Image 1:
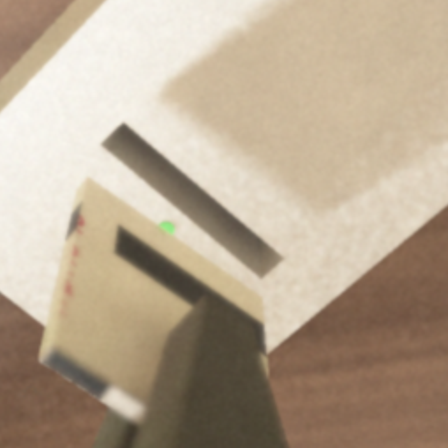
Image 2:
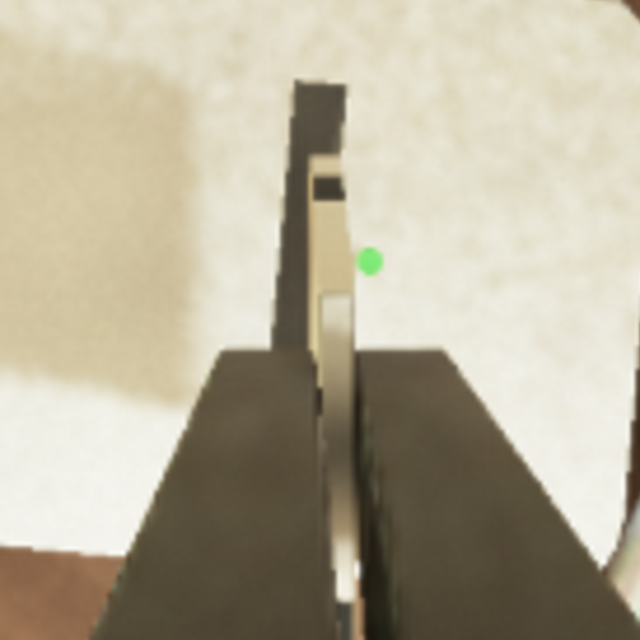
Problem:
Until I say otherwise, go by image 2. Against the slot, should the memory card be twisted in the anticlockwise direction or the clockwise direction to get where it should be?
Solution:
clockwise
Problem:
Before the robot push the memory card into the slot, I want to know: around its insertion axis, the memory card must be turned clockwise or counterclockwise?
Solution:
Clockwise
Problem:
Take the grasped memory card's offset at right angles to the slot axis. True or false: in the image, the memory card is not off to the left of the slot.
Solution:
True
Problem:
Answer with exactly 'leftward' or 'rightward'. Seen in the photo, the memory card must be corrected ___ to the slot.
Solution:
leftward
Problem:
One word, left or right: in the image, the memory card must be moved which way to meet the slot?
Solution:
left
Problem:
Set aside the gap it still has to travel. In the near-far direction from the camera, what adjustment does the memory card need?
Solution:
Move it nearer the camera.
